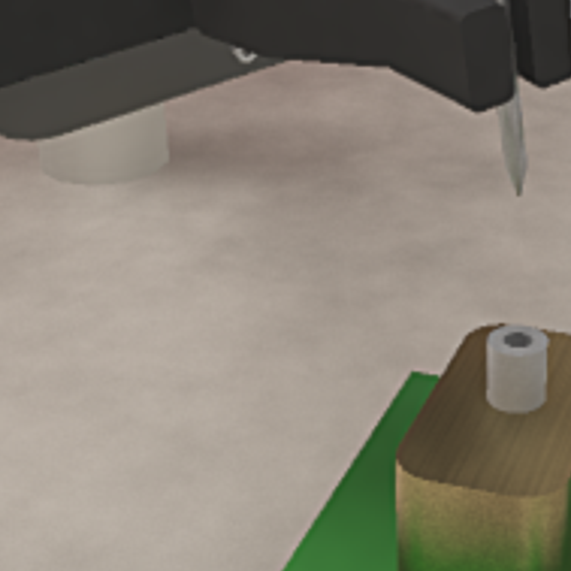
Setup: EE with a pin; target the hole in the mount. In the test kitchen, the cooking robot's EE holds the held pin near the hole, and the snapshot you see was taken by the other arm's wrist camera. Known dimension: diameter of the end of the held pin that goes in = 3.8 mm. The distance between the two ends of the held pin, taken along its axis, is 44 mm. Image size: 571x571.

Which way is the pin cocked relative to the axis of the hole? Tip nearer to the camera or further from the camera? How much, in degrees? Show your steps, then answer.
Tip at (519, 196)
10 mm back along its center line: (513, 141)
If it were straight, that would be at (521, 138)
The difference has a component of 2.2 px nearer to the camera
At about 2.43 px/mm, that's 2.2 / 2.43 = 0.9 mm
Its top leans asin(0.9 / 10) = 5° that way, so its tip points further from the camera
Final answer: Further, 5°

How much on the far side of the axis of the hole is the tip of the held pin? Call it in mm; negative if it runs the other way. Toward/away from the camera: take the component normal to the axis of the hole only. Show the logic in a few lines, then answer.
Tip at (519, 196), hole at (518, 340)
Gap along the axis ≈ 26.1 mm
Pushed straight in, it lands at (515, 335)
Its miss has a component of 4.5 px further from the camera
Scale that way ≈ 3.04 px/mm
Offset = 4.5 / 3.04 = 1.5 mm
Final answer: 1.5

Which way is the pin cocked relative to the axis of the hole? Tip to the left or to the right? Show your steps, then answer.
Tip at (519, 196)
10 mm back along its center line: (513, 141)
If it were straight, that would be at (521, 138)
The difference has a component of 8.0 px to the left
At about 6.36 px/mm, that's 8.0 / 6.36 = 1.3 mm
Its top leans asin(1.3 / 10) = 7° that way, so its tip points to the right
Final answer: Right
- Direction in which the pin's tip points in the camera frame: [0.08, 0.85, 0.53]
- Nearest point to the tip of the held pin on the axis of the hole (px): (522, 199)
